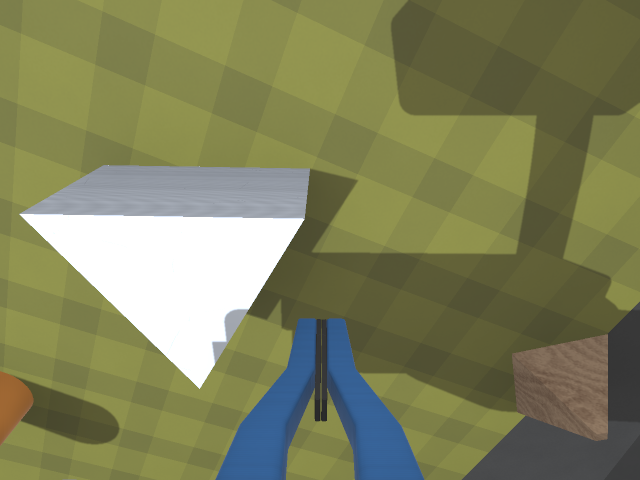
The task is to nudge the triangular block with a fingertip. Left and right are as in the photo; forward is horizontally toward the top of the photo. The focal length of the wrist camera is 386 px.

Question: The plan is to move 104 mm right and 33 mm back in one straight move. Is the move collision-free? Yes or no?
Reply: Yes

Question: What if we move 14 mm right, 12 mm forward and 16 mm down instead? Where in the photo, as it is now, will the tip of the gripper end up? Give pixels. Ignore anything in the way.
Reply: [364, 269]

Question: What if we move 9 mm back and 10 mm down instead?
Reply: [321, 329]

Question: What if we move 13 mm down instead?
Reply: [321, 303]

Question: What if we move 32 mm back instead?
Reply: [321, 400]

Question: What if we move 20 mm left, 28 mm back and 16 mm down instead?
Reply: [269, 357]
